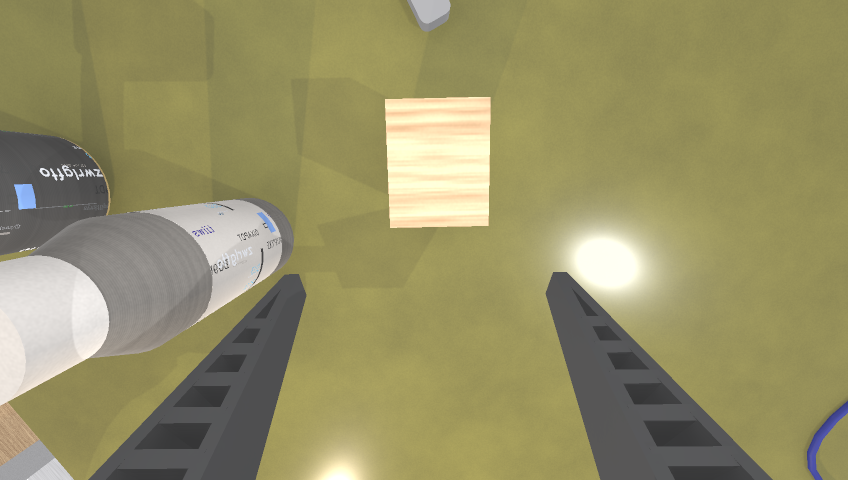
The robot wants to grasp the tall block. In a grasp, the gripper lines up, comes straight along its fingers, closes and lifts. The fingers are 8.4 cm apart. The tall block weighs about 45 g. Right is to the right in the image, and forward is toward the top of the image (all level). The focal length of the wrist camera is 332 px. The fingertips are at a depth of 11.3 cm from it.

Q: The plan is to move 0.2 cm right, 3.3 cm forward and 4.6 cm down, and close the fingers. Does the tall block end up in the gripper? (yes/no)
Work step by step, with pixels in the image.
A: Open fingertips: (337, 183) and (520, 181)
Their height above the table: 1.8 cm
Way in: clear.
The fingers overlap it by 3.1 cm from their tips.
Width at the pads: 2.6 cm
Once gripped, the pads press on it head-on.
Weight: about 45 g
Center of mass: (434, 168)
The pads can hold that.
Answer: yes
